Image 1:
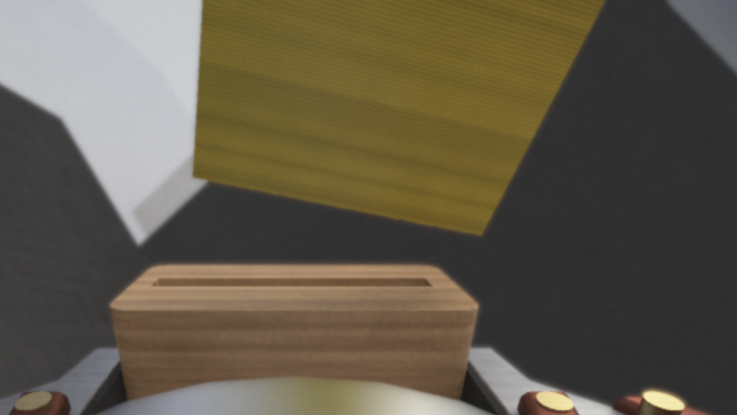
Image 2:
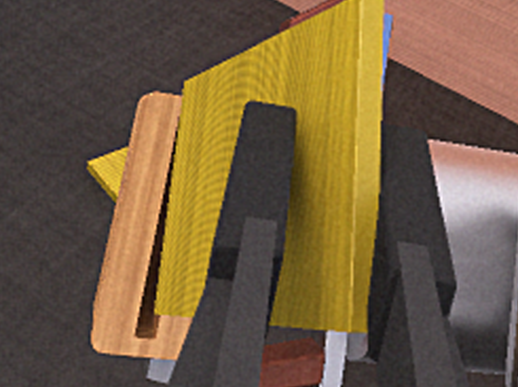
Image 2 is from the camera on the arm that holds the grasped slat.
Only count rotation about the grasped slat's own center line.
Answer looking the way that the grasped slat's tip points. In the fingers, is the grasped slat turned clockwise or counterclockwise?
counterclockwise

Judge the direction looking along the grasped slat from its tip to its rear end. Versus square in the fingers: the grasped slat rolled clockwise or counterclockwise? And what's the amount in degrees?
clockwise, 6°

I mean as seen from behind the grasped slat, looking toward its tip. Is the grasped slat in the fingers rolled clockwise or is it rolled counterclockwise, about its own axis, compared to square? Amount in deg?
counterclockwise, 6°
